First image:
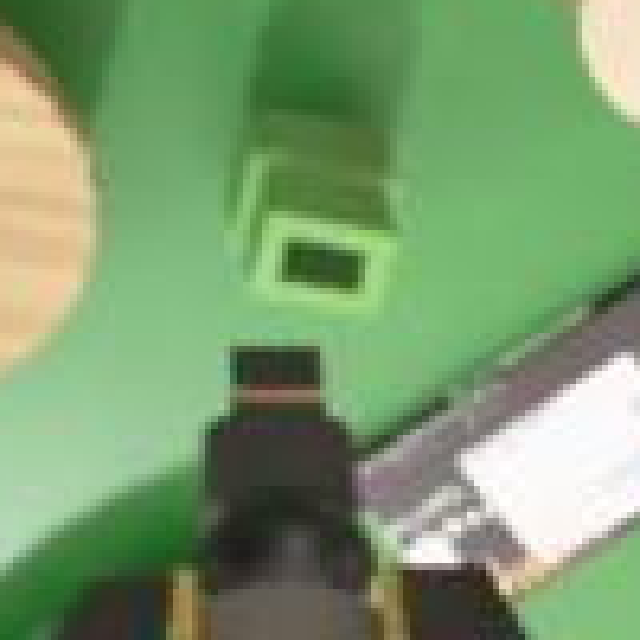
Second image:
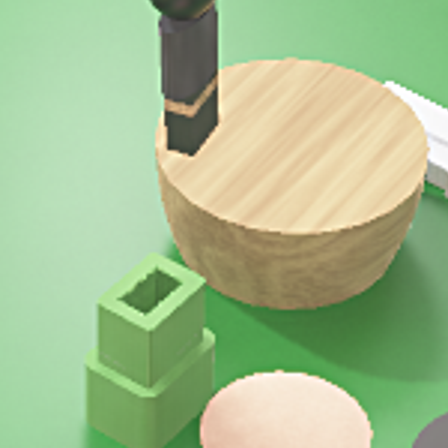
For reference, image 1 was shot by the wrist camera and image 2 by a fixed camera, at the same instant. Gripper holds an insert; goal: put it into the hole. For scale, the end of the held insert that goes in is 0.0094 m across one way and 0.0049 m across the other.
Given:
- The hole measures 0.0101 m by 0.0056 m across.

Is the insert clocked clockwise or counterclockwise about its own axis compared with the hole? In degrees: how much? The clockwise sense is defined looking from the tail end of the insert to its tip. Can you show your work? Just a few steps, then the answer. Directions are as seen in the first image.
Across its tip, its midline runs from (231, 362) to (316, 364)
Matched to the hole, that would run from (233, 355) to (315, 370)
So it's rolled about 11° counterclockwise
=> 11° counterclockwise
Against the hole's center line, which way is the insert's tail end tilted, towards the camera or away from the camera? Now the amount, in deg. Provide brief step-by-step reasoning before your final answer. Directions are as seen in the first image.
Tip at (274, 363)
30 mm back along its center line: (284, 551)
If it were straight, that would be at (288, 533)
The difference has a component of 17.9 px away from the camera
At about 9.08 px/mm, that's 17.9 / 9.08 = 2.0 mm
Its tail end leans asin(2.0 / 30) = 4° that way, so its tip points towards the camera
=> 4° away
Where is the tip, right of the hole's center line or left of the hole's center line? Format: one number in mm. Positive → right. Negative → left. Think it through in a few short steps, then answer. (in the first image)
Tip at (274, 363), hole at (323, 266)
Gap along the axis ≈ 28.5 mm
Pushed straight in, it lands at (263, 240)
Its miss has a component of 56.4 px left
Scale that way ≈ 8.37 px/mm
Offset = 56.4 / 8.37 = 6.7 mm
=> -6.7
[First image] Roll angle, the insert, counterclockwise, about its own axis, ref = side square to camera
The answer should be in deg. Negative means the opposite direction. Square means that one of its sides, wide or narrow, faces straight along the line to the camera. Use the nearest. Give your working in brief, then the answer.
Across its tip, its midline runs from (231, 362) to (316, 364)
Square to the camera, that would run from (231, 365) to (316, 361)
So it's rolled about 5° clockwise
=> -5
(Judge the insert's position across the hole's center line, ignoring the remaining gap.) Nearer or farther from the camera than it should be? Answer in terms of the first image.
nearer
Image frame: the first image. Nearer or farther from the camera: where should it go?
farther
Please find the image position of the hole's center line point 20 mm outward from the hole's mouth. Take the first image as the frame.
(335, 350)
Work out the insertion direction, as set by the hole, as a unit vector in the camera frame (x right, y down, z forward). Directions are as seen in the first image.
[-0.08, -0.41, 0.91]
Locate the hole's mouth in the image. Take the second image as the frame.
(151, 290)
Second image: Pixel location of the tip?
(192, 137)
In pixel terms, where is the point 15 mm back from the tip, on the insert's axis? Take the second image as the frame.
(189, 60)
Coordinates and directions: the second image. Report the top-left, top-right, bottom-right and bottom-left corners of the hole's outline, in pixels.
(119, 299), (156, 267), (183, 281), (146, 314)
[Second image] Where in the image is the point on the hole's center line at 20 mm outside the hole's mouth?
(153, 198)
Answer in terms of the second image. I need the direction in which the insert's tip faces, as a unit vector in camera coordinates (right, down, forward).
[0.08, 0.77, 0.64]
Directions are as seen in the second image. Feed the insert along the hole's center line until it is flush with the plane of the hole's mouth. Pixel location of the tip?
(188, 270)
